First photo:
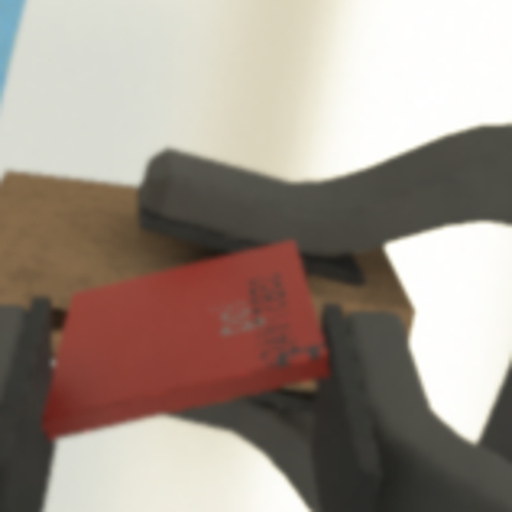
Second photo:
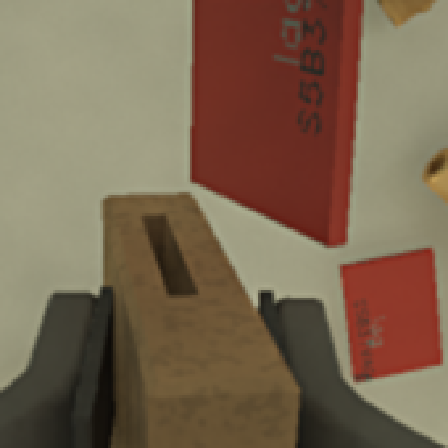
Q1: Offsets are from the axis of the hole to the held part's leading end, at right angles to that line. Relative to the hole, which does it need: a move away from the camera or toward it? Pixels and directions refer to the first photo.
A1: away
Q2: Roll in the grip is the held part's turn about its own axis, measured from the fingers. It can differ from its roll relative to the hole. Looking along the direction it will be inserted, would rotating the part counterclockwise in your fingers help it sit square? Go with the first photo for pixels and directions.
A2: No
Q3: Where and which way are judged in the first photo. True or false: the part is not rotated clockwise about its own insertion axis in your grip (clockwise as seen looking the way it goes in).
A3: True
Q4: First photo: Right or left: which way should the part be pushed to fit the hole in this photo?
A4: It should be pushed to the left.
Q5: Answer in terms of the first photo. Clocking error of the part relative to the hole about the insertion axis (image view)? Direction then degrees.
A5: CCW 22 deg
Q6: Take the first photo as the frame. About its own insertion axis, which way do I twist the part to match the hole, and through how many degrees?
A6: Clockwise, through 22 degrees.
